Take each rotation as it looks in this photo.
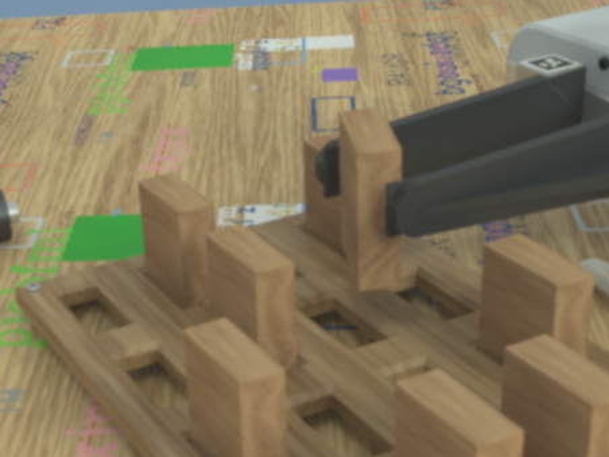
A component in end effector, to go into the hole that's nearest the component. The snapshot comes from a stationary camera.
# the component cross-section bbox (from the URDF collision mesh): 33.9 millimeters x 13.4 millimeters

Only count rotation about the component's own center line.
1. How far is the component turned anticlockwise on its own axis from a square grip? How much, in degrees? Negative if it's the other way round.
-21.9

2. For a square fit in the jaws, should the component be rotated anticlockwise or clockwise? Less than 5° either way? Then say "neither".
anticlockwise
